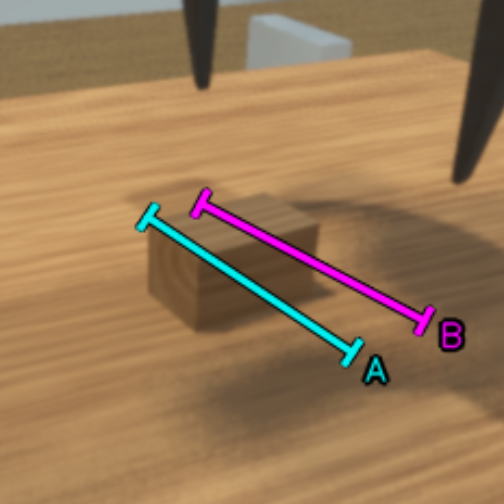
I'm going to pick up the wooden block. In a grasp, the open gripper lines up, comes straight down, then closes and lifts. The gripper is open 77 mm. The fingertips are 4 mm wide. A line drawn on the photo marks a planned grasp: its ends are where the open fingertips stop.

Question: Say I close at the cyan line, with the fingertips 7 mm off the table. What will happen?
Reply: It's held firmly, and lifts cleanly.
